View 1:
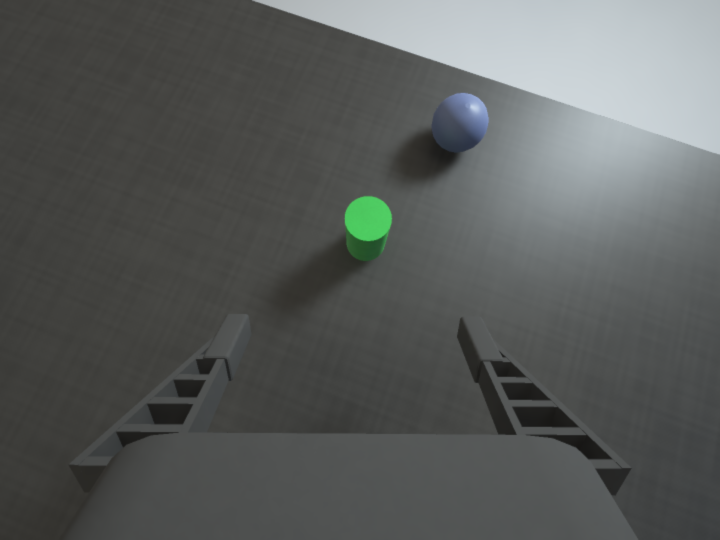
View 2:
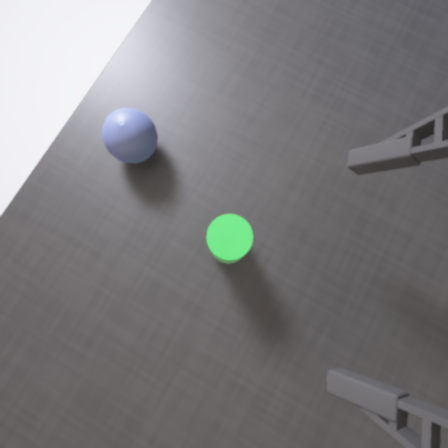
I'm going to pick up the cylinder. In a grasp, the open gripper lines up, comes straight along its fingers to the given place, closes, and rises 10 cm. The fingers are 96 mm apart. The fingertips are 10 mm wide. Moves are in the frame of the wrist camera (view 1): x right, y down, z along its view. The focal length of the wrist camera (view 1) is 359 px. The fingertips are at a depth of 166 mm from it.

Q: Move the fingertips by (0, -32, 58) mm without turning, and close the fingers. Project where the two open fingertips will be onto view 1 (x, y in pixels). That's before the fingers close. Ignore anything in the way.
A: (279, 258) and (433, 260)

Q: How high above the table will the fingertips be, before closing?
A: 8 mm

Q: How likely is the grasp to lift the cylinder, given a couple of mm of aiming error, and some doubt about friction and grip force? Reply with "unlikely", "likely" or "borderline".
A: unlikely
